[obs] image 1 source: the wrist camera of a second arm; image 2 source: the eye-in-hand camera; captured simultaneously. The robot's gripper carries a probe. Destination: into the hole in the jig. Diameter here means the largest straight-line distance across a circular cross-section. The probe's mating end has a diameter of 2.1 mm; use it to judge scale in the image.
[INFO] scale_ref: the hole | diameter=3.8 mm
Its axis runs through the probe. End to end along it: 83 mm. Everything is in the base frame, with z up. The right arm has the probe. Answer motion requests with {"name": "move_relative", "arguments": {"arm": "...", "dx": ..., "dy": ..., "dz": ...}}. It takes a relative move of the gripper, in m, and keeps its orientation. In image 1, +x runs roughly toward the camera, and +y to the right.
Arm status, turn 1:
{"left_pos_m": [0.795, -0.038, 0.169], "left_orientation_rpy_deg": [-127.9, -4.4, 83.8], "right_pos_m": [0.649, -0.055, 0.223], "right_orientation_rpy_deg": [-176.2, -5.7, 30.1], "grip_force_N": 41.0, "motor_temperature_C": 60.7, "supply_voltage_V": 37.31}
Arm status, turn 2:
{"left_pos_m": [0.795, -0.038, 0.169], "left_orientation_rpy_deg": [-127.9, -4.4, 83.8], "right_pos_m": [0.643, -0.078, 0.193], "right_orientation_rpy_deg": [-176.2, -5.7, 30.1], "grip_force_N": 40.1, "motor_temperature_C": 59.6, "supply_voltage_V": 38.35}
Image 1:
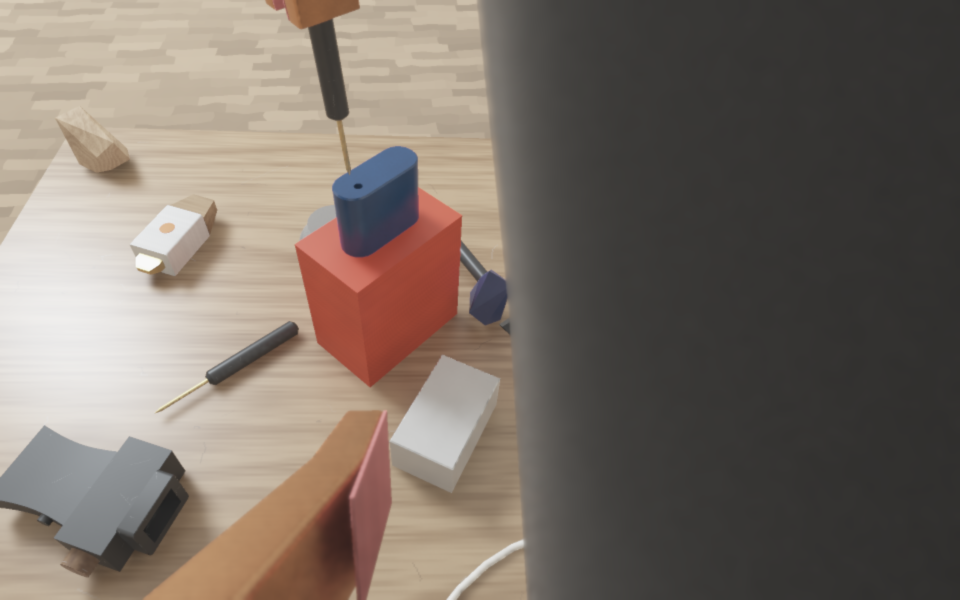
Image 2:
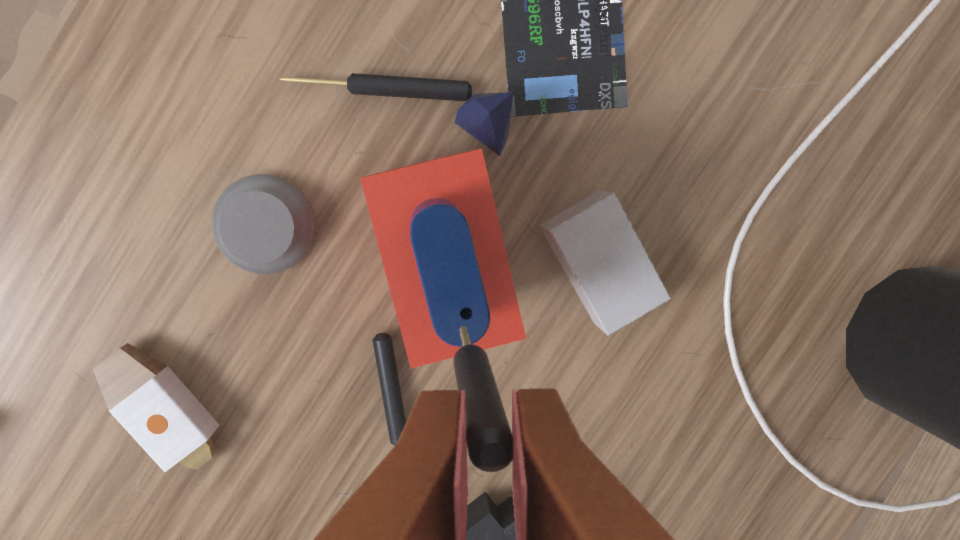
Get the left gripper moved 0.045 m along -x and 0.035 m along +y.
{"name": "move_relative", "arguments": {"arm": "left", "dx": -0.045, "dy": 0.035, "dz": 0.000}}
